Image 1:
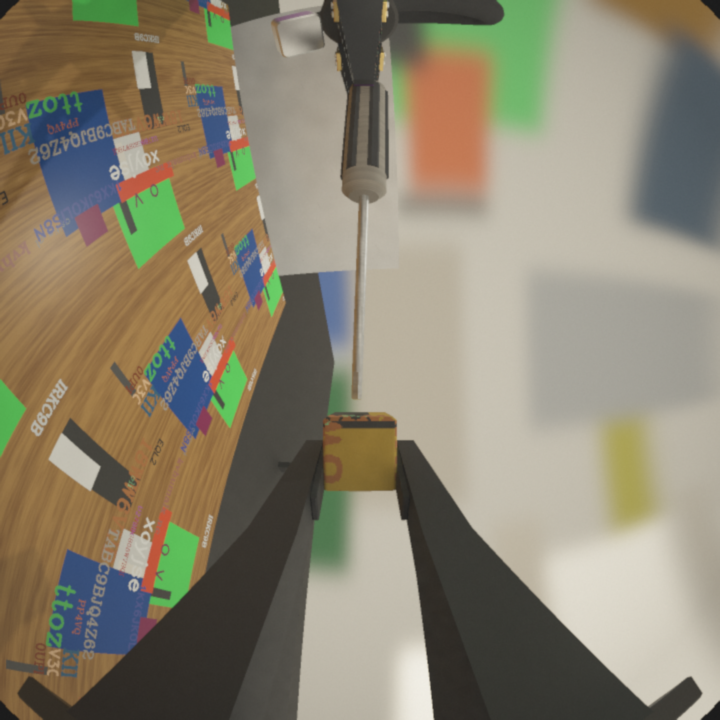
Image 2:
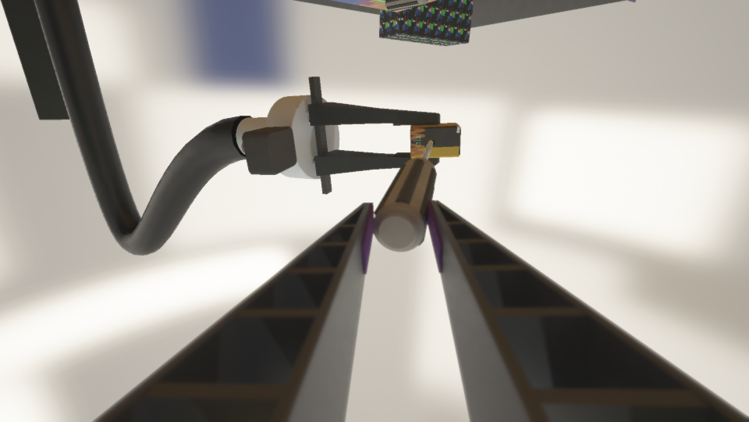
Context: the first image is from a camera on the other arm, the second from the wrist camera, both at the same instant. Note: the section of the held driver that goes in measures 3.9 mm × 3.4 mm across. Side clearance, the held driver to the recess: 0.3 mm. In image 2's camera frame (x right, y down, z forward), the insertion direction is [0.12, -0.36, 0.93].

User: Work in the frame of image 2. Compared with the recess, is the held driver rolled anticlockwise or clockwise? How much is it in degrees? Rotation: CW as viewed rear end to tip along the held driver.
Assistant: Hard to tell from this view: somewhere between 56 degrees clockwise and 11 degrees clockwise. I'd look again from closer, or from another side.

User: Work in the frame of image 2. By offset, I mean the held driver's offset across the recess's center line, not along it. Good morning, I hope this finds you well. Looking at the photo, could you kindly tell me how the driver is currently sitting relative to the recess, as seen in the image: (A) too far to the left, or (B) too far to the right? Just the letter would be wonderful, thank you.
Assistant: A

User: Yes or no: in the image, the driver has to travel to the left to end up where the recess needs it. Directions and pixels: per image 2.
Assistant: No

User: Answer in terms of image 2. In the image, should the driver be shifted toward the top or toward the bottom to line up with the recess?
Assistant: Toward the bottom

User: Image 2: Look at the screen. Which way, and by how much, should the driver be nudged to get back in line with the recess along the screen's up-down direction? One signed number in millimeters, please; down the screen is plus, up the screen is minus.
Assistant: +1 mm

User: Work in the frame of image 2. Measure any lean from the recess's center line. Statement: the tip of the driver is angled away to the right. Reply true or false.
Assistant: true

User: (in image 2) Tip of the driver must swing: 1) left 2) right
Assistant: 1

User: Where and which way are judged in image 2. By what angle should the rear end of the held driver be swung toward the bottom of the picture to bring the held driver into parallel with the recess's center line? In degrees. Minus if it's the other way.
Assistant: -2
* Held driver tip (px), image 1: (356, 399)
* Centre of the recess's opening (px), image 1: (359, 414)
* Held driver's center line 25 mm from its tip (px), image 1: (358, 330)
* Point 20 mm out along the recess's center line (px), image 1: (359, 360)
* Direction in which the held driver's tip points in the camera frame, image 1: [-0.04, 1.00, 0.00]
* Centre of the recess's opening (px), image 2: (432, 142)
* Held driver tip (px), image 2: (430, 142)
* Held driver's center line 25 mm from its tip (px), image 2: (428, 149)
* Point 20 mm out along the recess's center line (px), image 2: (433, 147)
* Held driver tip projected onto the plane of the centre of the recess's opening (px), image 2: (430, 141)
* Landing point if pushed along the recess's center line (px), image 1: (356, 414)
